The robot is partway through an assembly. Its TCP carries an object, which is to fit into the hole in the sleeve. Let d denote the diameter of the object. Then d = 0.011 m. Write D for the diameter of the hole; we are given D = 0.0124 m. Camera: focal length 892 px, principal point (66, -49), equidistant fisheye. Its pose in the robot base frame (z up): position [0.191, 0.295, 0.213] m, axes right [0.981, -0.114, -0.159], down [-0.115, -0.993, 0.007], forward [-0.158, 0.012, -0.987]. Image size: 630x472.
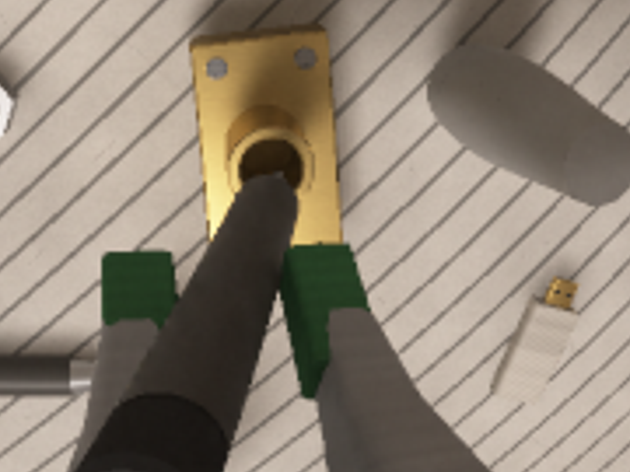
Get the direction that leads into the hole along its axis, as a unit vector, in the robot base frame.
[0.00, 0.00, -1.00]
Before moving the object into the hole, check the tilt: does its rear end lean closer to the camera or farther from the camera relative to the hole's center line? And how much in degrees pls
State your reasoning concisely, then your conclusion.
Leading end at (279, 174)
50 mm back along its center line: (245, 261)
If it were straight, that would be at (305, 265)
The difference has a component of 18.9 px closer to the camera
At about 6.69 px/mm, that's 18.9 / 6.69 = 2.8 mm
Its rear end leans asin(2.8 / 50) = 3° that way, so its leading end points farther from the camera
Answer: 3 degrees closer
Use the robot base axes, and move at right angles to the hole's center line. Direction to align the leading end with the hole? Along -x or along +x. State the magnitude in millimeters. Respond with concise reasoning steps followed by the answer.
Move right ≈ -1.2 mm, along [0.98, 0.18, 0.00]
Move farther from the camera ≈ -0.4 mm, along [0.18, -0.98, 0.00]
x: -1.2 × 0.98 + -0.4 × 0.18 = -1.2 mm
Answer: 1.2 mm -x
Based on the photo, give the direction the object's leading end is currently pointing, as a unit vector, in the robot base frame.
[0.16, -0.03, -0.99]
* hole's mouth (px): (271, 170)
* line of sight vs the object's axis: 15 degrees
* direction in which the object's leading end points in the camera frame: [0.32, 0.00, 0.95]
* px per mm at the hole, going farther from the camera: 4.9
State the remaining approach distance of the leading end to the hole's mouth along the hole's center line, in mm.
Unclear from nearly end-on: about 0 to 11 mm. A side view would settle it.
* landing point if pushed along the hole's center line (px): (278, 170)
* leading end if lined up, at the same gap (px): (272, 174)
